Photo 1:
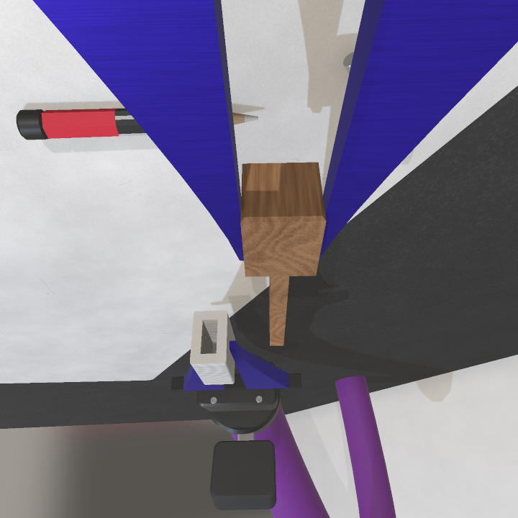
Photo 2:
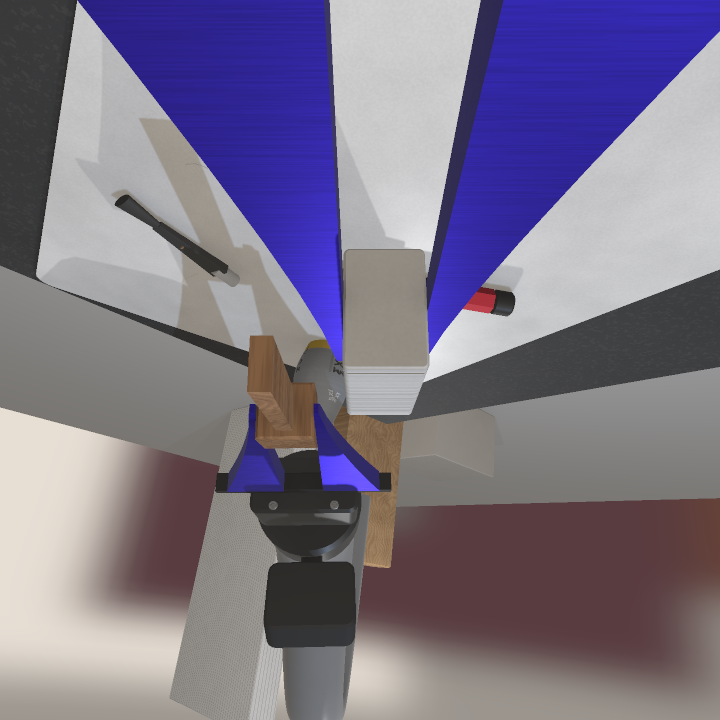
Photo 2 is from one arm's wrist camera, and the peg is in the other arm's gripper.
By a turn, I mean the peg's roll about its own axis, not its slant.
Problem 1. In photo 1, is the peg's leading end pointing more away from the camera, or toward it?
away
